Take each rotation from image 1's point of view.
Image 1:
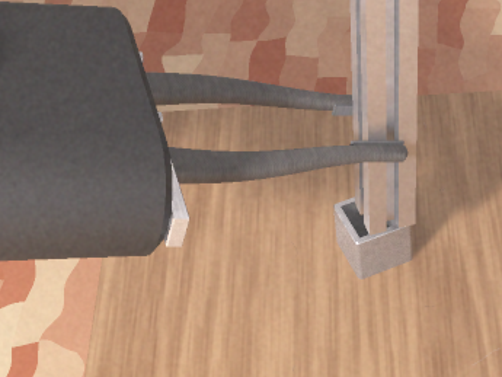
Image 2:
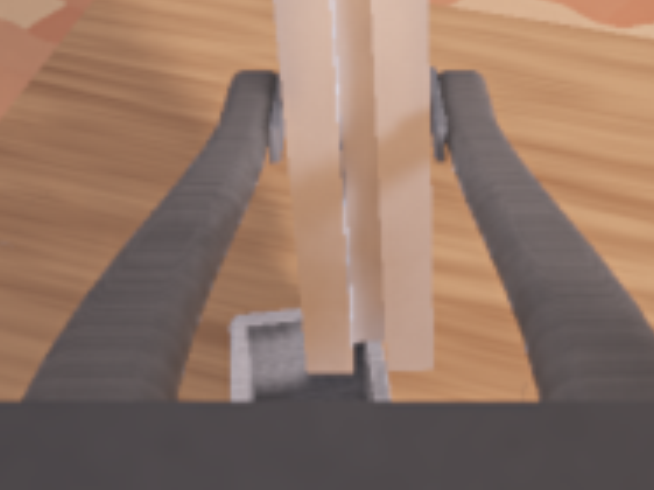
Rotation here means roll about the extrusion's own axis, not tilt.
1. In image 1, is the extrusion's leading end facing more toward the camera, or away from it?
Away
